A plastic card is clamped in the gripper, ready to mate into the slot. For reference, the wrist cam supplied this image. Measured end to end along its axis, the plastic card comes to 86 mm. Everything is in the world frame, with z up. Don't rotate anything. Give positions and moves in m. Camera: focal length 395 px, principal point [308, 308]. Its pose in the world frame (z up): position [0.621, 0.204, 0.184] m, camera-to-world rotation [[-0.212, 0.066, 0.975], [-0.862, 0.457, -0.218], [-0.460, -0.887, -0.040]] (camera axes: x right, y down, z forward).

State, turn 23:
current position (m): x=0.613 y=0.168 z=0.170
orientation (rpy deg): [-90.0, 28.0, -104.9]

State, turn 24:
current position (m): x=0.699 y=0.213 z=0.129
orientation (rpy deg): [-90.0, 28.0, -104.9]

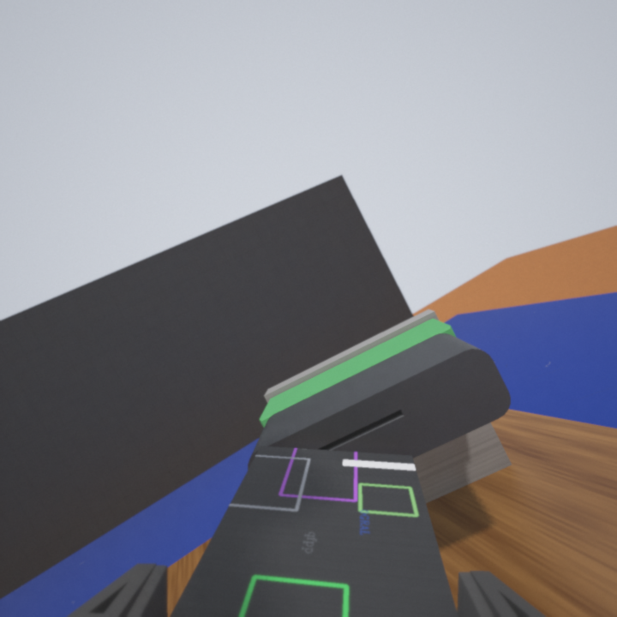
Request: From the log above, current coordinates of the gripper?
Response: x=0.699 y=0.213 z=0.129
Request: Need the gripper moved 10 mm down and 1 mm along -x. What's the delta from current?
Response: x=-0.001 y=0.000 z=-0.010
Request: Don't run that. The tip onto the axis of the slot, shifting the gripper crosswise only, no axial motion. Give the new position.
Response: x=0.699 y=0.213 z=0.129
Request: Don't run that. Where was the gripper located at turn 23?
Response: x=0.613 y=0.168 z=0.170
